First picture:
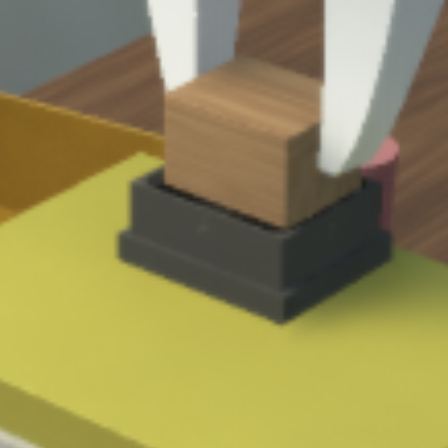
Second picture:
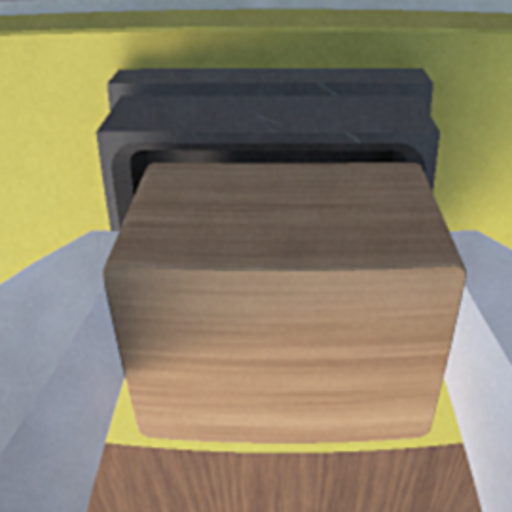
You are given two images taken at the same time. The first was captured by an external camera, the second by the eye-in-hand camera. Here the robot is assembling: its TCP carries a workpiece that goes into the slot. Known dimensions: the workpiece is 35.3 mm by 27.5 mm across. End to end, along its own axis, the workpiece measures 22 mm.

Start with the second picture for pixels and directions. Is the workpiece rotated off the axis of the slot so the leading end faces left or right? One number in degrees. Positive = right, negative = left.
0
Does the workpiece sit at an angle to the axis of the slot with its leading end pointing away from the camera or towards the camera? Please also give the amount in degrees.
0 deg
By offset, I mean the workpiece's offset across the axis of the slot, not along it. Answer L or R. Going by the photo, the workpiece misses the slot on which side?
R
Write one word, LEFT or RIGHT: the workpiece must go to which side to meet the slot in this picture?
LEFT
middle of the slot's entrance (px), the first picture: (255, 182)
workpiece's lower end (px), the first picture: (263, 184)
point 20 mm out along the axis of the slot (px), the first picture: (256, 100)
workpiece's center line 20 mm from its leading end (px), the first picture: (264, 103)
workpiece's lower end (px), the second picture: (284, 252)
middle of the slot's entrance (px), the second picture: (268, 251)
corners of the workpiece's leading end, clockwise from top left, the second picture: (145, 161), (423, 161), (402, 323), (166, 323)
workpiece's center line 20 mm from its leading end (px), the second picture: (284, 357)
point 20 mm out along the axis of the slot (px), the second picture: (264, 356)
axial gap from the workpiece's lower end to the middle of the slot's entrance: 0.1 mm
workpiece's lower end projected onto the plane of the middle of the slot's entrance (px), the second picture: (284, 252)
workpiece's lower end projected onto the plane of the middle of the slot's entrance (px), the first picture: (263, 185)
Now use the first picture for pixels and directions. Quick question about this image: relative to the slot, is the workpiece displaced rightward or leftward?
It's displaced rightward.
